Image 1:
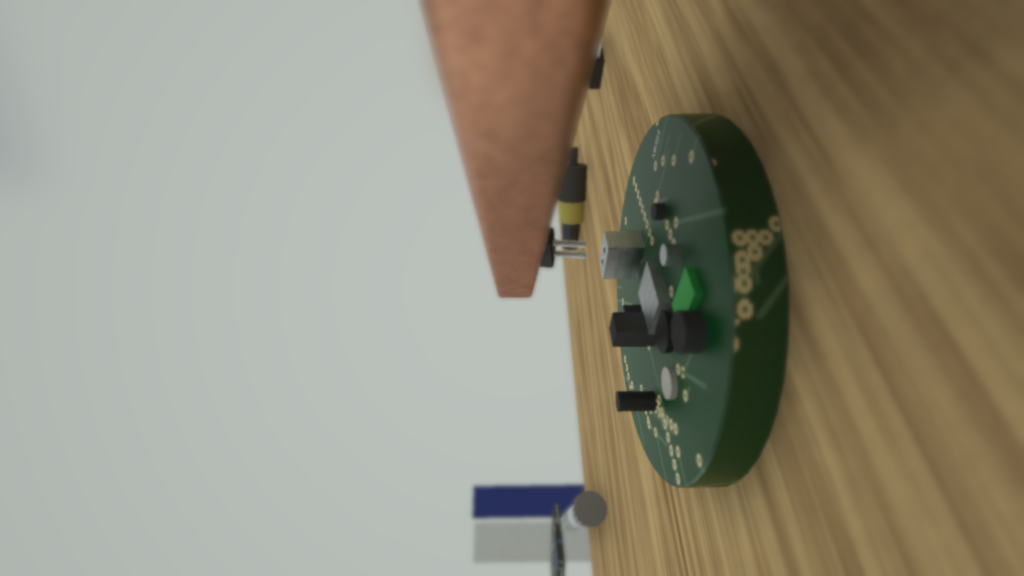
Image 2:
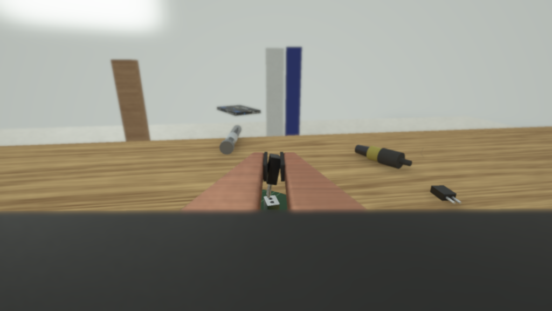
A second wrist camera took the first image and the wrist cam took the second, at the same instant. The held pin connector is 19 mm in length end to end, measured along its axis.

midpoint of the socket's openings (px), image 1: (603, 255)
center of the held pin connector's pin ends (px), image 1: (585, 250)
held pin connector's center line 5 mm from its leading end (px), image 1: (561, 248)
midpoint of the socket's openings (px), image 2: (271, 200)
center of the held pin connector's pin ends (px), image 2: (267, 196)
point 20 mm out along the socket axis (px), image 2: (271, 160)
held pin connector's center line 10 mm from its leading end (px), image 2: (271, 174)
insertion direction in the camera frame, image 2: [0.00, 0.95, 0.32]
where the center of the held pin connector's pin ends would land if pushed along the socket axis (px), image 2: (268, 204)
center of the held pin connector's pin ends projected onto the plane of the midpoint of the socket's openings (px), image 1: (607, 249)
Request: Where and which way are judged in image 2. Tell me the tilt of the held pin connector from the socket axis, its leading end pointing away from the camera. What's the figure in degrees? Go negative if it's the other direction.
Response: -7.7
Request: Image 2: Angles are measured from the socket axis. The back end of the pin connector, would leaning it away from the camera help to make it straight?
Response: No
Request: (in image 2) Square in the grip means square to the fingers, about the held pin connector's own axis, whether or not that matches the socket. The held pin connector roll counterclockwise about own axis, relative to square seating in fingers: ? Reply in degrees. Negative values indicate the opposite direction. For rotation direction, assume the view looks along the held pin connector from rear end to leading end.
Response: 6.9
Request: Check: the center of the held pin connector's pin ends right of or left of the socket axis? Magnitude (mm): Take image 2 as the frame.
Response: 1.6 mm left
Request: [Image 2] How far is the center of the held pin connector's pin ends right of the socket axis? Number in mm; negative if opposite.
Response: -1.6
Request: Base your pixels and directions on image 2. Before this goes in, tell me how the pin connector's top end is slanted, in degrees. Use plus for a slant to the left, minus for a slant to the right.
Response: -10.7°
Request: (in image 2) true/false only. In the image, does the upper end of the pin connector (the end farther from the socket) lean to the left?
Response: false
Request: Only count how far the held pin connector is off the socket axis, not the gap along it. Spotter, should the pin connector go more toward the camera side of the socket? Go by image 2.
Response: No
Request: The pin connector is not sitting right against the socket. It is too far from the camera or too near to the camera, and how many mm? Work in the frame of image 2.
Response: Too near to the camera, by 4.4 mm.
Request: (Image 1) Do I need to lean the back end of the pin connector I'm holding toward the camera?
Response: Yes.
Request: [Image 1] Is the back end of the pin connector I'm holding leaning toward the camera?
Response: No.
